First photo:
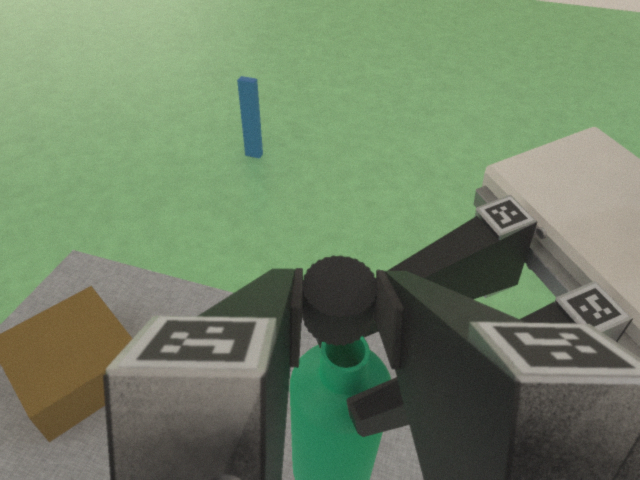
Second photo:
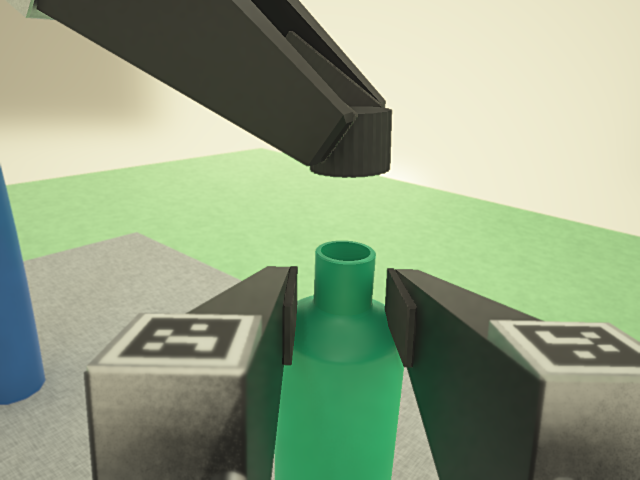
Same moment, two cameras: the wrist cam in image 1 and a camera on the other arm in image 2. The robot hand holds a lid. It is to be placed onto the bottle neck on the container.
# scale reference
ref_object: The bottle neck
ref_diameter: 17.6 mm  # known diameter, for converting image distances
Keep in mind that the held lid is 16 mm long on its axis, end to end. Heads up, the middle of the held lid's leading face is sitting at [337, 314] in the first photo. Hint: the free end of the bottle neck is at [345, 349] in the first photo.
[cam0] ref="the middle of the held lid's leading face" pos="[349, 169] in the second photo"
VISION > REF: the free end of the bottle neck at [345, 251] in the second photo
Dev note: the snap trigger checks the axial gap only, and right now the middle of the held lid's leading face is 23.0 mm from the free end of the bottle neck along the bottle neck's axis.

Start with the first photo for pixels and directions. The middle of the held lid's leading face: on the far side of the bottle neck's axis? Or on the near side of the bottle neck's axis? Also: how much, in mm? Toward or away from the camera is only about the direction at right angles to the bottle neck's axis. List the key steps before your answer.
The first photo: leading end at [337, 314], bottle neck at [345, 349]
The second photo: leading end at [349, 169], bottle neck at [345, 251]
Let g be the gap along the axis, d the offset away from the first photo's camera, and s the offset to the right in the first photo
s ≈ -3.9 mm
In the first photo it looks 10.7 mm out along the axis: 0.53 g + 0.85 d + 0.02 s = 10.7
In the second photo it looks 23.0 mm out along the axis: 0.93 g - 0.15 d - 0.35 s = 23.0
Solving: g = 23.0 mm, d = -1.7 mm
Answer: Near side, 1.7 mm
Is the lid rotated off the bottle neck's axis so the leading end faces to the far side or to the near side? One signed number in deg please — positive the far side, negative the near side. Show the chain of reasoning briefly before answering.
If it were straight, the lid would be seen about 36° from end-on
It's seen about 33° from end-on
Its rear end leans 36 - 33 = 3° to the near side, so its leading end points to the far side
Answer: +3
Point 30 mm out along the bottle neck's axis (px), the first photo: [351, 297]
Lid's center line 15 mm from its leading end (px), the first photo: [339, 286]
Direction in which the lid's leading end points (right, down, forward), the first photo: [-0.02, 0.66, 0.75]
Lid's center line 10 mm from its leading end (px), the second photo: [349, 132]
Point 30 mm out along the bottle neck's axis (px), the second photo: [351, 146]
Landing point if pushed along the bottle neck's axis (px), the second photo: [345, 245]
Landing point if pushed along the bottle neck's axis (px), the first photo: [333, 352]
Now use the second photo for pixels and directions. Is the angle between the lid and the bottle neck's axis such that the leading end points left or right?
Right
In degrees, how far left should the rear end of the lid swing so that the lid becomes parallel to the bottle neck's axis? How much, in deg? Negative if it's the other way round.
-3
